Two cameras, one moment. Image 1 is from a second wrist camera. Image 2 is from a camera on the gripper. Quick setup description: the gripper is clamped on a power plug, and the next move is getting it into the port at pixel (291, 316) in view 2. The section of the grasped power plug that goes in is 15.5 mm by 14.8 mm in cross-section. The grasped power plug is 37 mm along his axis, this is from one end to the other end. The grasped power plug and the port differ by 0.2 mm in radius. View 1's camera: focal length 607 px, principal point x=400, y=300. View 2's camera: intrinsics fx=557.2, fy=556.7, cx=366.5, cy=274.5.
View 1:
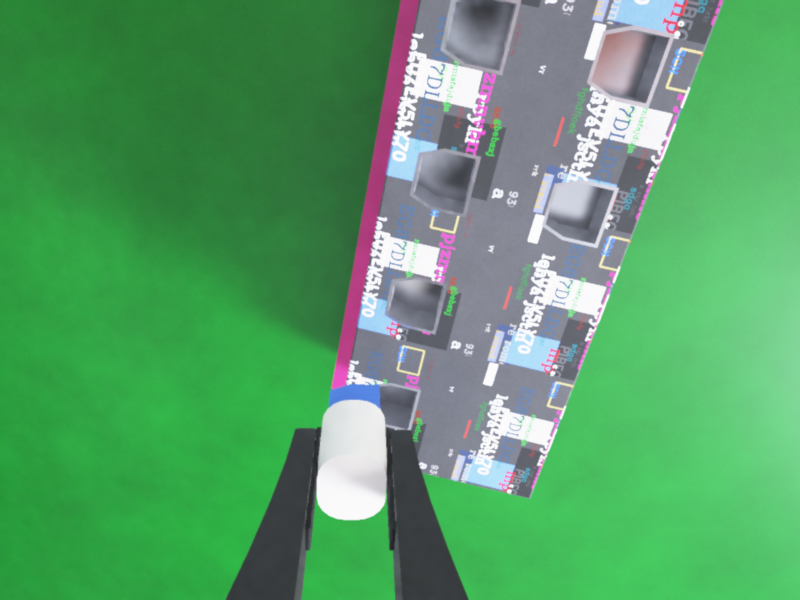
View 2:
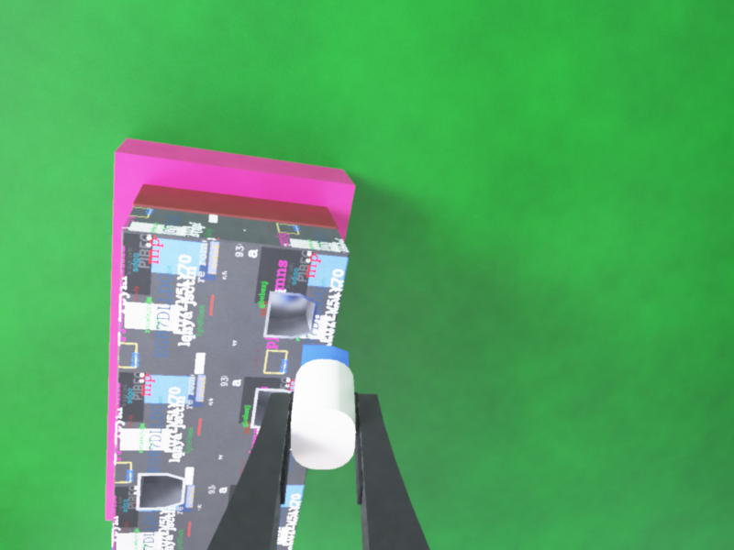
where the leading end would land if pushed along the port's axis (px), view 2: x=318, y=339

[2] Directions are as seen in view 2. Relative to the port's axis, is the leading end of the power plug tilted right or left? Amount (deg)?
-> right, 9.8°
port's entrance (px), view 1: x=390, y=405
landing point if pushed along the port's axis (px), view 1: x=363, y=376
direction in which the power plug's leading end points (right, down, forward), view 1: [-0.05, -0.42, 0.91]
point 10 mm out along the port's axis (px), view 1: x=386, y=423
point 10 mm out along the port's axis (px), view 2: x=294, y=330

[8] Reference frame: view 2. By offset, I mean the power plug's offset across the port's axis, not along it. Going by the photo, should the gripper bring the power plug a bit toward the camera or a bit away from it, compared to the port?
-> A bit toward the camera, 12.2 mm.

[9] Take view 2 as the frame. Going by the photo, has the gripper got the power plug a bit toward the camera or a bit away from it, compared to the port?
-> A bit away from the camera, 12.2 mm.

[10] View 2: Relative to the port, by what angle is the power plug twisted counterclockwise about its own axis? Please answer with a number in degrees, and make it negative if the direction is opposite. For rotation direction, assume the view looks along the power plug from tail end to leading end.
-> 8.1

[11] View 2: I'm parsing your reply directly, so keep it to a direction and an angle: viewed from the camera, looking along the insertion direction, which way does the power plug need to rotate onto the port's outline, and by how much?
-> clockwise 8.1°
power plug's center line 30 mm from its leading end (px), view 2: x=323, y=423
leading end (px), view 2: x=325, y=364
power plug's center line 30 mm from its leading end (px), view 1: x=352, y=470
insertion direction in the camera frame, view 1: [0.12, -0.42, 0.90]
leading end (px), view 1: x=354, y=405

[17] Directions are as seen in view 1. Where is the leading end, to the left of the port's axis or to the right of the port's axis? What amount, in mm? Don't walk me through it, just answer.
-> left, 11.4 mm

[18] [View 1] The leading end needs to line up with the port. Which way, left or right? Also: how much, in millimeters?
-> right, 11.4 mm
